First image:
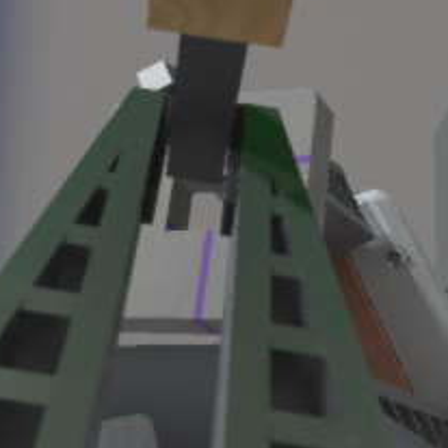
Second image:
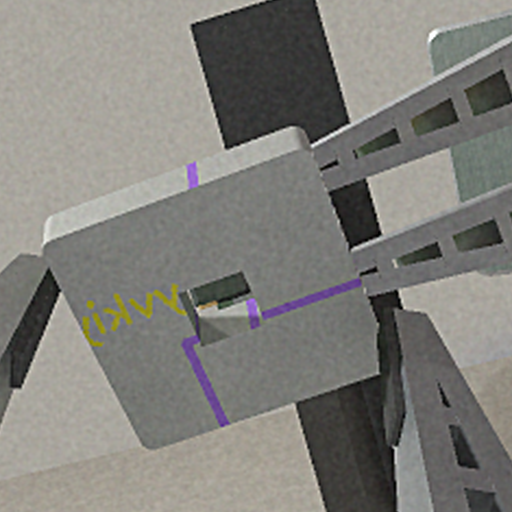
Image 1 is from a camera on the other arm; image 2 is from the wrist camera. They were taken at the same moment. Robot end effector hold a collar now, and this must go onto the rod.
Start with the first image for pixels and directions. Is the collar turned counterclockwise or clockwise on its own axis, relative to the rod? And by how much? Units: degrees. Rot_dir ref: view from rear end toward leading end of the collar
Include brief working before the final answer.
Across its leading end, its midline runs from [178, 320] to [211, 95]
Matched to the rod, that would run from [180, 320] to [209, 95]
So it's rolled about 1° counterclockwise
Answer: counterclockwise, 1 degree

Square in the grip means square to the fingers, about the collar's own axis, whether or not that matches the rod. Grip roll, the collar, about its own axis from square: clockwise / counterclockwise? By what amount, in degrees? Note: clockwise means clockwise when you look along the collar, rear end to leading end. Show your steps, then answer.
Across its leading end, its midline runs from [178, 320] to [211, 95]
Square in the fingers, that would run from [232, 306] to [162, 110]
So it's rolled about 28° counterclockwise
Answer: counterclockwise, 28 degrees

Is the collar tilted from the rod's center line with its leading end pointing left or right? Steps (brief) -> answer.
Leading end at [195, 202]
10 mm back along its center line: [223, 226]
If it were straight, that would be at [191, 228]
The difference has a component of 31.6 px right
At about 6.65 px/mm, that's 31.6 / 6.65 = 4.8 mm
Its rear end leans asin(4.8 / 10) = 29° that way, so its leading end points left
Answer: left

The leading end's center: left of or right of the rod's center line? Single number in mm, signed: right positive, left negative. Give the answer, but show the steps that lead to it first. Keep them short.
Leading end at [195, 202], rod at [196, 158]
Gap along the axis ≈ 11.8 mm
Pushed straight on, it lands at [200, 168]
Its miss has a component of 5.5 px right
Scale that way ≈ 7.36 px/mm
Offset = 5.5 / 7.36 = 0.7 mm
Answer: +0.7

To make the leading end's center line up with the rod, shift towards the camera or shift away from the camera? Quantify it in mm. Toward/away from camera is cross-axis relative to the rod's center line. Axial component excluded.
away, 1.4 mm

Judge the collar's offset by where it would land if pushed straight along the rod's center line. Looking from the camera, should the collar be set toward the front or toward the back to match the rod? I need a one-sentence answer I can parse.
It should be set toward the back.

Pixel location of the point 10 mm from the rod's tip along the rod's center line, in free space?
[192, 188]

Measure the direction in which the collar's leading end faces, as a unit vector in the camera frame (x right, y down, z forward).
[-0.44, -0.48, -0.76]

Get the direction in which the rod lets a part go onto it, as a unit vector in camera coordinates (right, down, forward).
[0.05, -0.53, -0.85]

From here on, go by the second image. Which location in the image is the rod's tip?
[211, 273]

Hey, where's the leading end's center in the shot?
[218, 280]

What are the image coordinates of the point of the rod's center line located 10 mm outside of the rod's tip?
[207, 278]

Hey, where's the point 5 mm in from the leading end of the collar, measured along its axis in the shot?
[221, 301]

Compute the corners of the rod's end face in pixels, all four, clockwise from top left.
[183, 260], [223, 246], [238, 286], [198, 301]

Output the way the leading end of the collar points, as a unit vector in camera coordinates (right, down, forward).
[-0.05, -0.48, 0.88]

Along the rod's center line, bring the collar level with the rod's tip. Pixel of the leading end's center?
[222, 275]

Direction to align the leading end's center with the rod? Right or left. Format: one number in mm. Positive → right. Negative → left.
-1.5

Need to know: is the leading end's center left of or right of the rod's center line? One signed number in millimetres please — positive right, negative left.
+1.5
